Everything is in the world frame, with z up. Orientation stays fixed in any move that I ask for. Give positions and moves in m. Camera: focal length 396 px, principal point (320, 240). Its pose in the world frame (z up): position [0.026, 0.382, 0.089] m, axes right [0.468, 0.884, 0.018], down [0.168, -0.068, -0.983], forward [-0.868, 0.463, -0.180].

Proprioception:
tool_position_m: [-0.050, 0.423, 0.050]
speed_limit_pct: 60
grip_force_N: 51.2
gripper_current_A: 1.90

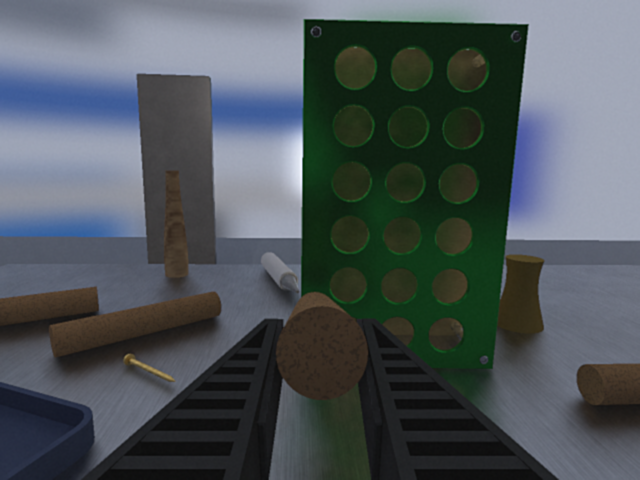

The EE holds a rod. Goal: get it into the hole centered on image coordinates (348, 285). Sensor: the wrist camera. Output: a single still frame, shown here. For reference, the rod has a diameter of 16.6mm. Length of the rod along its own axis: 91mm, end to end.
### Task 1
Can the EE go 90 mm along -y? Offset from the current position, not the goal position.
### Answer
[0.000, -0.090, 0.000]
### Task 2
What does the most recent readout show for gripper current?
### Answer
1.90 A
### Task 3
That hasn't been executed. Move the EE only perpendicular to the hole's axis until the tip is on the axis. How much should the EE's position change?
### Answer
[0.007, 0.014, 0.003]
